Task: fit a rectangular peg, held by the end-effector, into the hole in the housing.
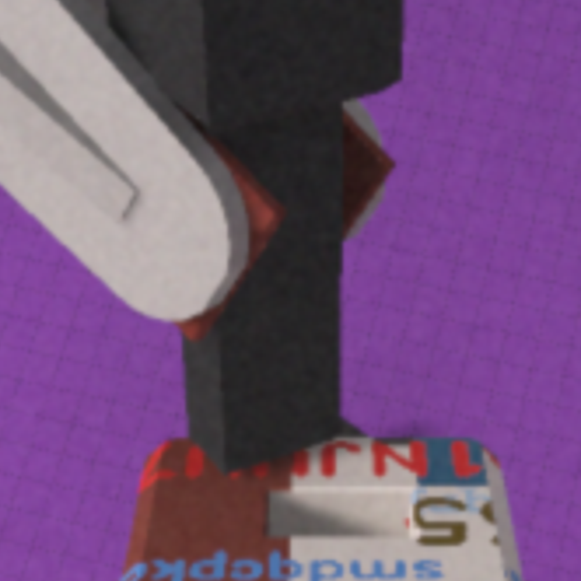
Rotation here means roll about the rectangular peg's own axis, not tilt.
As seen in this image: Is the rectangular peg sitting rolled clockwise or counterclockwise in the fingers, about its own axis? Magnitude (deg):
25 degrees clockwise

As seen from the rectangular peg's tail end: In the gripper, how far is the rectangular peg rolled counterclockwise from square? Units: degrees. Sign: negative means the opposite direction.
-25

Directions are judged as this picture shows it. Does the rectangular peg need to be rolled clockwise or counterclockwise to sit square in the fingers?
Counterclockwise
